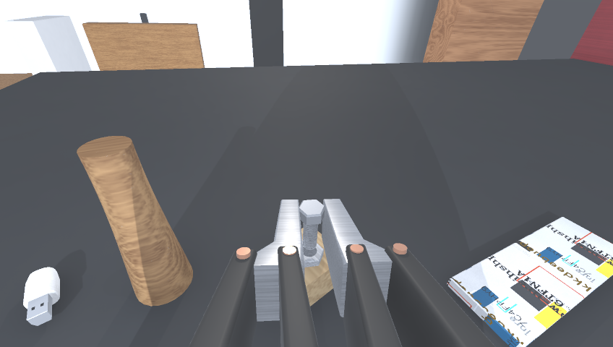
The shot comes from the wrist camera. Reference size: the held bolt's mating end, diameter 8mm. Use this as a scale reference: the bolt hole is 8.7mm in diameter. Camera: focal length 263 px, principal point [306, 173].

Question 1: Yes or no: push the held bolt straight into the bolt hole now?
Yes. It's lined up and straight, so push it straight in.
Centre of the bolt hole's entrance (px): [309, 250]
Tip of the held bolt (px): [309, 244]
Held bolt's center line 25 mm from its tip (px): [311, 210]
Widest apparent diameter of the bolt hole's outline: 15 px
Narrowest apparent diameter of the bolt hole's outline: 12 px
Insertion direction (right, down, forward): [-0.03, 0.83, 0.56]
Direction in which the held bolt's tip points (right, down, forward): [-0.03, 0.83, 0.56]
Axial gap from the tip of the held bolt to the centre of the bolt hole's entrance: 5.3 mm
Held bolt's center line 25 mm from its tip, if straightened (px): [311, 210]
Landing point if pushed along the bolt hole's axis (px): [309, 250]
